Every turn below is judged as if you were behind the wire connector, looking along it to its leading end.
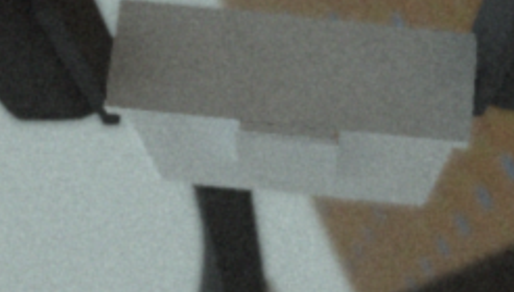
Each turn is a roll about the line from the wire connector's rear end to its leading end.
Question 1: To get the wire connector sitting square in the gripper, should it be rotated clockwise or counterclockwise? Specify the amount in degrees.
Counterclockwise, 7.3°
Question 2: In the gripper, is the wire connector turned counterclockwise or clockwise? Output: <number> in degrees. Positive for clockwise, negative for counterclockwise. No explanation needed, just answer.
7.3
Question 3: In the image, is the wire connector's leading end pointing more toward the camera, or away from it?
Away
